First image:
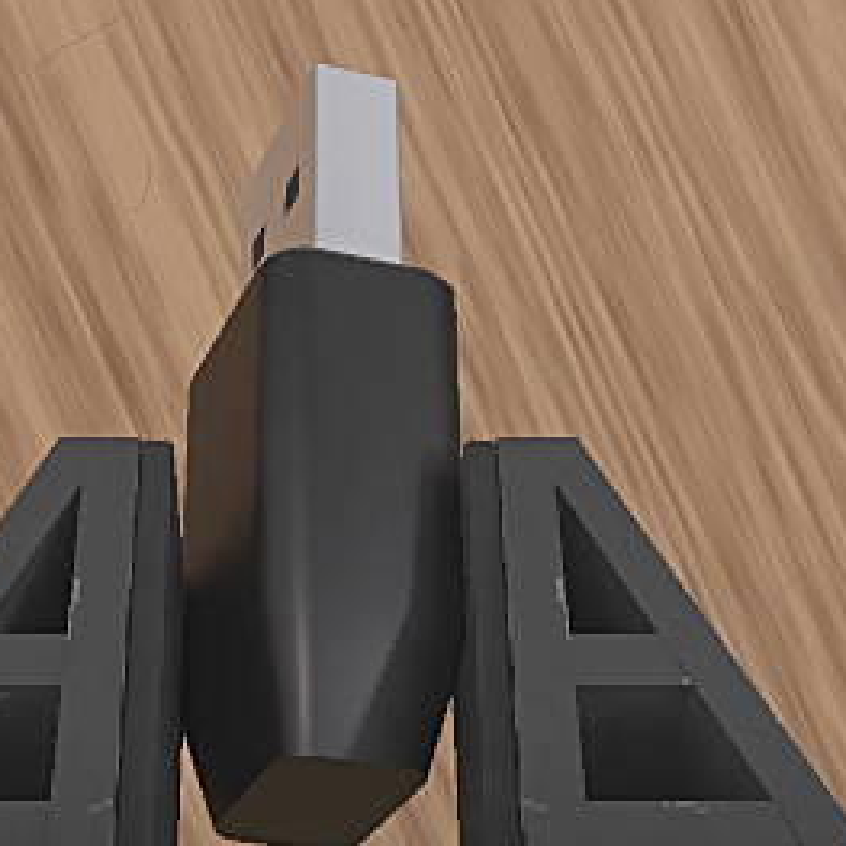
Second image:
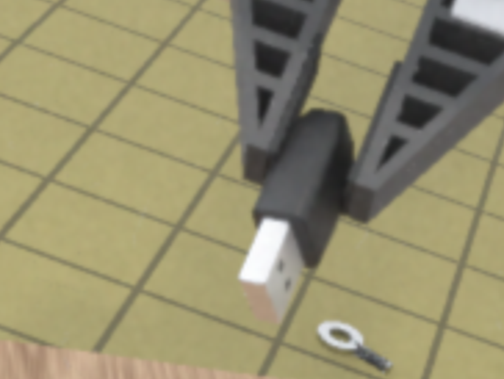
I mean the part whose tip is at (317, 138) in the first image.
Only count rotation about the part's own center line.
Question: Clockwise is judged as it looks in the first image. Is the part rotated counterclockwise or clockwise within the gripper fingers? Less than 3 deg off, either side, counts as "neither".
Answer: clockwise
